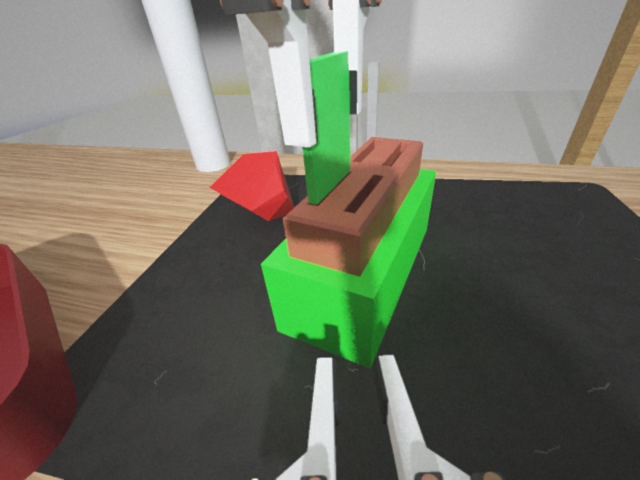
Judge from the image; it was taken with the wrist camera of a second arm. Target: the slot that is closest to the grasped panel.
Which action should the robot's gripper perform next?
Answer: It's lined up and straight, so slide it straight in.

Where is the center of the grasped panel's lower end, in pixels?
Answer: (331, 185)

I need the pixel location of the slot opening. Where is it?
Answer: (331, 185)

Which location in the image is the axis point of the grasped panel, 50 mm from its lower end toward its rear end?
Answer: (324, 78)

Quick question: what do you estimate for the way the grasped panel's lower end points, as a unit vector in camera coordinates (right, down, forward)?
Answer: [0.07, 0.80, 0.60]

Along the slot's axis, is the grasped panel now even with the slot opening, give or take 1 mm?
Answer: Yes

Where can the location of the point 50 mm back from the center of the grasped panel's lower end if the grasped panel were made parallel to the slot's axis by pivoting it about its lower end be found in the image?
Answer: (325, 78)

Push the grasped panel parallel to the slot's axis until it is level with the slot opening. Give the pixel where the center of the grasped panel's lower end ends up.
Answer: (331, 186)
